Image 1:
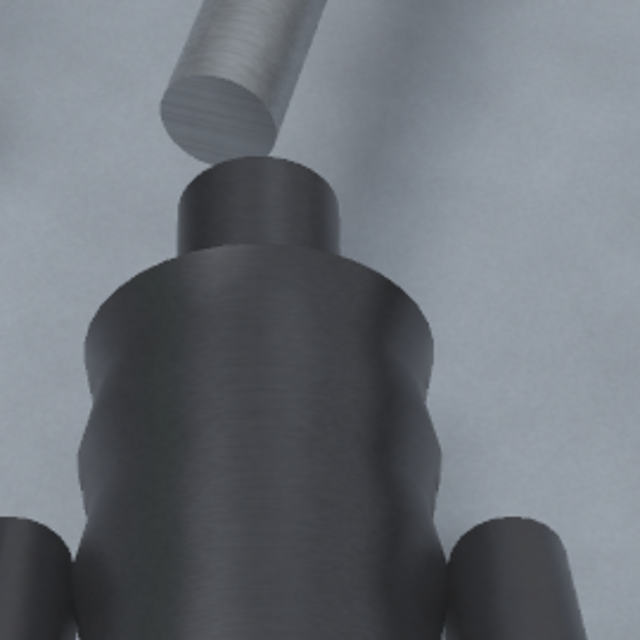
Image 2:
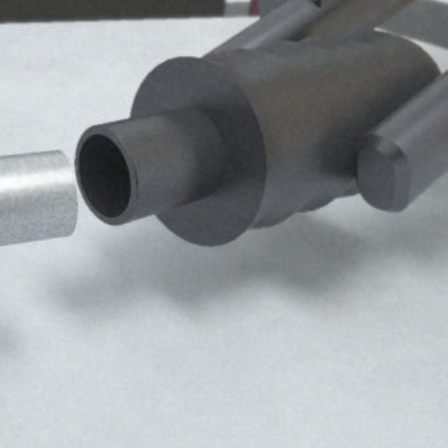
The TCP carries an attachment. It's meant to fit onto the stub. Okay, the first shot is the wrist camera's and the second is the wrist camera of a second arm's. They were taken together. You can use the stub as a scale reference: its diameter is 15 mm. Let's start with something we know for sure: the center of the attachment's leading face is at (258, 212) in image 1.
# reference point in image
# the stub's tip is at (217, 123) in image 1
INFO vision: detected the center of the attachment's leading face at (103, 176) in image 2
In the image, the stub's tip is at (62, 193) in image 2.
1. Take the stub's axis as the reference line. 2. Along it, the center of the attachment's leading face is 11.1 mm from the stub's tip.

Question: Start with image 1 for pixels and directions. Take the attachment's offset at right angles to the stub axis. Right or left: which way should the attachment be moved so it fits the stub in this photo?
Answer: left
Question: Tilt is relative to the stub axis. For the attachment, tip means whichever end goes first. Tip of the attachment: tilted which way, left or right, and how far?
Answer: 14.9° to the left
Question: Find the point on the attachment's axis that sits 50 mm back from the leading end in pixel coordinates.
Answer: (260, 569)
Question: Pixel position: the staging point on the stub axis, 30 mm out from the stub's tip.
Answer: (146, 304)
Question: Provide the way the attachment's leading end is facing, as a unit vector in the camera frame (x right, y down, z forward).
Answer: [0.00, -0.86, 0.51]
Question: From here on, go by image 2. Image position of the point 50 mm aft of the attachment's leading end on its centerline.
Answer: (276, 130)
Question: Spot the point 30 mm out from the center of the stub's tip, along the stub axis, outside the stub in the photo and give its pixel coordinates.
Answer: (214, 174)
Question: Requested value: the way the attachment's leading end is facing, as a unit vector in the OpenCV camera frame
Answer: [-0.81, 0.22, -0.54]
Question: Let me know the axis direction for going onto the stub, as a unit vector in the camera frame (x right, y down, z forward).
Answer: [-0.94, 0.12, -0.33]
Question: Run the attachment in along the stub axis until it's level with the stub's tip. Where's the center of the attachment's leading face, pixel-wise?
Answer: (47, 183)
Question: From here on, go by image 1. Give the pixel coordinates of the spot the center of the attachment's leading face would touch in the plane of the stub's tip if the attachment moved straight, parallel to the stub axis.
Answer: (281, 148)
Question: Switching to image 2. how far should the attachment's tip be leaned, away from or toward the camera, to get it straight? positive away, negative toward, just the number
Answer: +13.8°
